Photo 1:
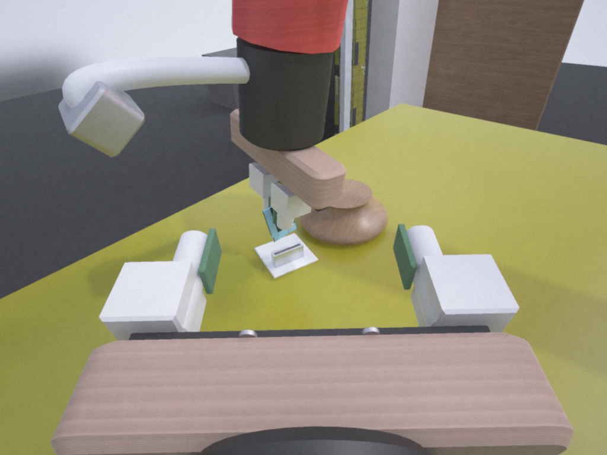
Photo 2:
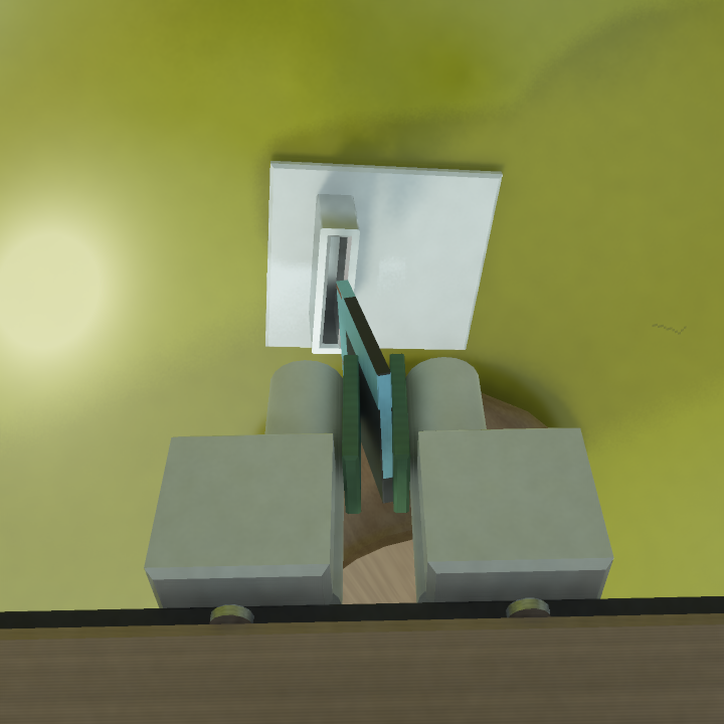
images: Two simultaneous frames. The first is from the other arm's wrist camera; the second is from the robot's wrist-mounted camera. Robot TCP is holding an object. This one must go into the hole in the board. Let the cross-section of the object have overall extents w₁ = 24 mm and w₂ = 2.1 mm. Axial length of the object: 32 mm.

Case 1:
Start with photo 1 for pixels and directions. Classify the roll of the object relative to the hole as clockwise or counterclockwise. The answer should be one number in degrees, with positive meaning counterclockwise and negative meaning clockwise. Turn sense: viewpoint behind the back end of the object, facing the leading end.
+7
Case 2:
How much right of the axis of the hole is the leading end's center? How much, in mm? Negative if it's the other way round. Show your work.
Leading end at [285, 235], hole at [287, 248]
Gap along the axis ≈ 15.0 mm
Pushed straight in, it lands at [286, 248]
Its miss has a component of 0.6 px left
Scale that way ≈ 1.12 px/mm
Offset = 0.6 / 1.12 = 0.5 mm
Answer: -0.5
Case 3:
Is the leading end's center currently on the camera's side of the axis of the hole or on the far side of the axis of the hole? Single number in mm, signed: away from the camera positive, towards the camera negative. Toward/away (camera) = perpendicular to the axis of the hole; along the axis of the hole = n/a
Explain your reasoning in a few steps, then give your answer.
Photo 1: leading end at [285, 235], hole at [287, 248]
Photo 2: leading end at [345, 339], hole at [334, 294]
Let g be the gap along the axis, d the offset away from photo 1's camera, and s the offset to the right in photo 1
s ≈ -0.6 mm
In photo 1 it looks 11.9 mm out along the axis: 0.76 g + 0.65 d = 11.9
In photo 2 it looks 1.0 mm across the axis (right is positive): 0.84 d - 0.54 s = 1.0
Solving: g = 15.0 mm, d = 0.8 mm
Answer: +0.8
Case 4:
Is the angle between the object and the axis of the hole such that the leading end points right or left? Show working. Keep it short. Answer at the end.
Leading end at [285, 235]
10 mm back along its center line: [282, 225]
If it were straight, that would be at [284, 225]
The difference has a component of 2.0 px left
At about 1.18 px/mm, that's 2.0 / 1.18 = 1.7 mm
Its back end leans asin(1.7 / 10) = 10° that way, so its leading end points right
Answer: Right
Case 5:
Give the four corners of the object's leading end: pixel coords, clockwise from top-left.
[273, 241], [295, 227], [296, 228], [274, 242]
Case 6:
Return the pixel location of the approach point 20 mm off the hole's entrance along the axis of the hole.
[285, 230]
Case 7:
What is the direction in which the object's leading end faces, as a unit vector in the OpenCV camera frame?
[0.22, 0.79, 0.57]
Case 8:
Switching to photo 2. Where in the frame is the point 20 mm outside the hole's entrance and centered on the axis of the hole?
[342, 357]
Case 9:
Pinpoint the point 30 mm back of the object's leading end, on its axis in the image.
[383, 434]
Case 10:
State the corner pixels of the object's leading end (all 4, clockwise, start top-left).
[335, 280], [347, 279], [355, 393], [344, 395]
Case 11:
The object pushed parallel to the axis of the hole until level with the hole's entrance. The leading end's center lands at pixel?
[339, 294]
